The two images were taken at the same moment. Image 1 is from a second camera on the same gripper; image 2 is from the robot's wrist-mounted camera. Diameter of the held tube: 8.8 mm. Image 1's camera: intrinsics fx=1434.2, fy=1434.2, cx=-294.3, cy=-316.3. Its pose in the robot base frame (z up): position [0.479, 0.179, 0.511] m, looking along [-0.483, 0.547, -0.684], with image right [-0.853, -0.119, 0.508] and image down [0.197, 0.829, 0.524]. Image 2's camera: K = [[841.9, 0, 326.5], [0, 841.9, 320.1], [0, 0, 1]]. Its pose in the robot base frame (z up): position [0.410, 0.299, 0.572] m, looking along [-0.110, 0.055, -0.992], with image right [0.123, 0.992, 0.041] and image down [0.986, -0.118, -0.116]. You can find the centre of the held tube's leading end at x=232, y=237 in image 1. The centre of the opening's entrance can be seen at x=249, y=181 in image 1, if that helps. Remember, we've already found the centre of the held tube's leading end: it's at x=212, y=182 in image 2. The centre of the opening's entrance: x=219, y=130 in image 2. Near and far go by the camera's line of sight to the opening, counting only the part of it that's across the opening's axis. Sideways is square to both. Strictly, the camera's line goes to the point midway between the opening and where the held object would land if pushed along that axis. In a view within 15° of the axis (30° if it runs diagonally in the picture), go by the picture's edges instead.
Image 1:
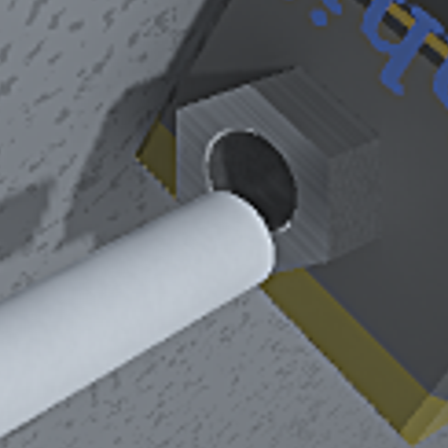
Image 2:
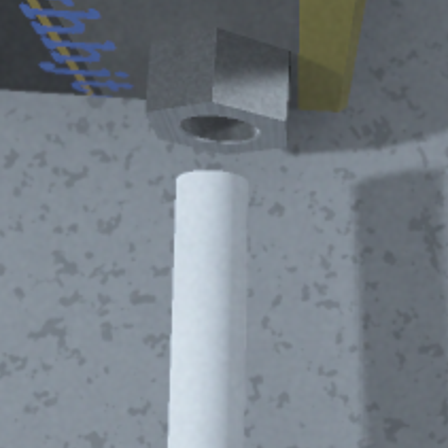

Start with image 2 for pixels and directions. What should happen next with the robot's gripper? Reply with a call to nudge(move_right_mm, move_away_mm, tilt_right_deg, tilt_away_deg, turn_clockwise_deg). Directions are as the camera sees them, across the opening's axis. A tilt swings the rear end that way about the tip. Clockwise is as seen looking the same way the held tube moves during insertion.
nudge(0.4, 4.3, -3, 3, 0)
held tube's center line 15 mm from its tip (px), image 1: x=131, y=293
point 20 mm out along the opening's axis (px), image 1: x=119, y=234
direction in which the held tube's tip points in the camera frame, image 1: [0.81, -0.11, 0.58]
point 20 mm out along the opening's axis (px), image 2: x=208, y=283
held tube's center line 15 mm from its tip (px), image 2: x=209, y=302
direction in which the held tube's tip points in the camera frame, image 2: [0.00, -0.99, 0.15]
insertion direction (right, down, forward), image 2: [0.05, -0.99, 0.12]
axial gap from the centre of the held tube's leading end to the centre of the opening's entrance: 8.1 mm
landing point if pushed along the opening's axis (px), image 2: x=217, y=119
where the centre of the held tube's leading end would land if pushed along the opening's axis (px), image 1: x=282, y=215
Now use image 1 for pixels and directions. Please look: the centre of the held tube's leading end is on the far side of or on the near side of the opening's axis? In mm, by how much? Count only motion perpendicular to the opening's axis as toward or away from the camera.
1.7 mm to the near side
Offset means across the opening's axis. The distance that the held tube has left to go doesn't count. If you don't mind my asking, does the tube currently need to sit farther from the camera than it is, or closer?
farther
